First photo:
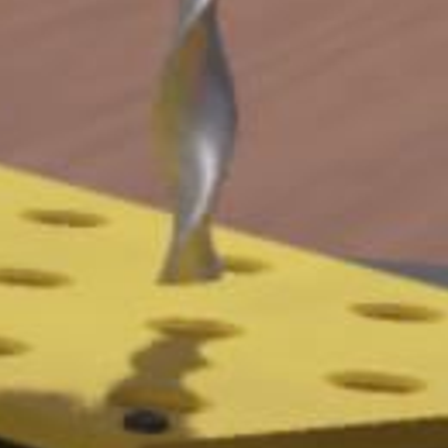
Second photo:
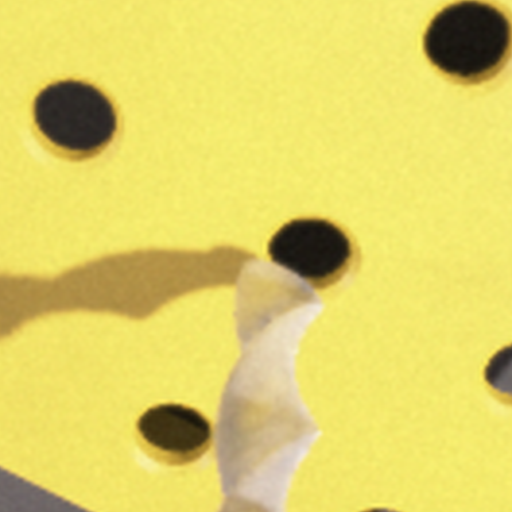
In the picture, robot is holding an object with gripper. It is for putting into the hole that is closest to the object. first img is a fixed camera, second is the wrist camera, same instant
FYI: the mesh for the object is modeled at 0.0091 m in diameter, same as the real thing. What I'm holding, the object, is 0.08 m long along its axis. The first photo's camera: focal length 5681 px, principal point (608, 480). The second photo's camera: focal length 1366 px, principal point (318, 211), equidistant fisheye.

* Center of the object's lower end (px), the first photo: (190, 280)
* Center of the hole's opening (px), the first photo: (194, 328)
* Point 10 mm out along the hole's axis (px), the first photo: (202, 236)
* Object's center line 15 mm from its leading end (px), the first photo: (193, 142)
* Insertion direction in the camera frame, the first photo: [-0.09, 0.97, 0.20]
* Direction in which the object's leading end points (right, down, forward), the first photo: [-0.04, 0.97, 0.22]
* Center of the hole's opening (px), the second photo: (309, 259)
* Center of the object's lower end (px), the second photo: (280, 285)
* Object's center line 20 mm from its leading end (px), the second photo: (270, 388)
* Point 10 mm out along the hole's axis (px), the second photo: (309, 308)
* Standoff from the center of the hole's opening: 5.6 mm
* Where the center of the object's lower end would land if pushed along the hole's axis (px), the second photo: (281, 258)
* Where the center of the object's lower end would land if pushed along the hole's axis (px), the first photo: (186, 332)
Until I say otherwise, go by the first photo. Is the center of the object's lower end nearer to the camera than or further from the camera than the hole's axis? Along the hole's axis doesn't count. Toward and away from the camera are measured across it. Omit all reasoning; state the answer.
Nearer
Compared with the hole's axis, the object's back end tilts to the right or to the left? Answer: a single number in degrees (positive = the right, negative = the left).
-3
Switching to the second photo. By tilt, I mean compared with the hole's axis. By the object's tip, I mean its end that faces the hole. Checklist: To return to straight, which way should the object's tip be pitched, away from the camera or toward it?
The tip should be pitched 3° toward the camera.
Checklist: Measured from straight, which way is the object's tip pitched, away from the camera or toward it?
The tip is pitched 3° away from the camera.
